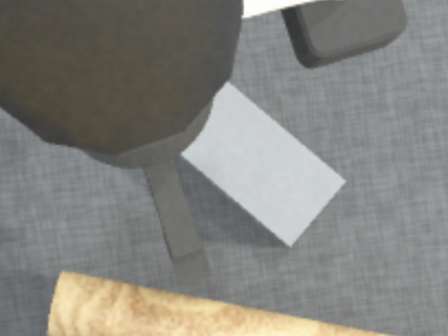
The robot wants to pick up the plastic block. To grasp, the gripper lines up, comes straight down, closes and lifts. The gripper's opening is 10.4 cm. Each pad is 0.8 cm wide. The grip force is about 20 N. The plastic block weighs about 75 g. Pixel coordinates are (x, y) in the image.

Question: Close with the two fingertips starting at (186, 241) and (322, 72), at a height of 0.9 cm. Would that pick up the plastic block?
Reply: Yes.
